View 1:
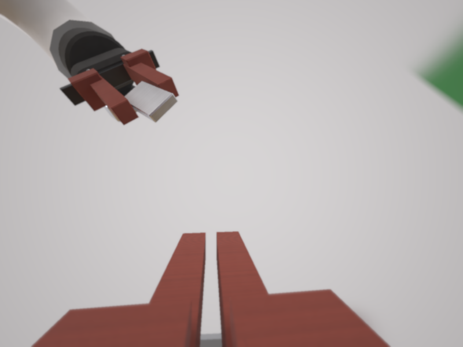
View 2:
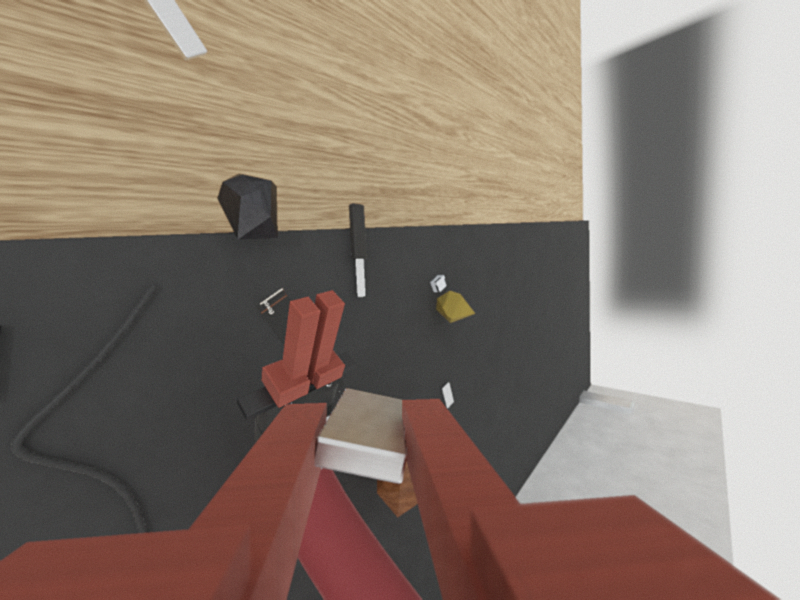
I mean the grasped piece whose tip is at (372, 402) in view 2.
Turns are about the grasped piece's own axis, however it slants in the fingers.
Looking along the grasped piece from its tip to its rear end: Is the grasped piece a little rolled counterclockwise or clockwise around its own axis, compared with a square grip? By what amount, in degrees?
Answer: counterclockwise, 12°

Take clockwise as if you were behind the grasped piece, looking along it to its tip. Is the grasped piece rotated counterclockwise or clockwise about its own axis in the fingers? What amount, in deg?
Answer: clockwise, 12°
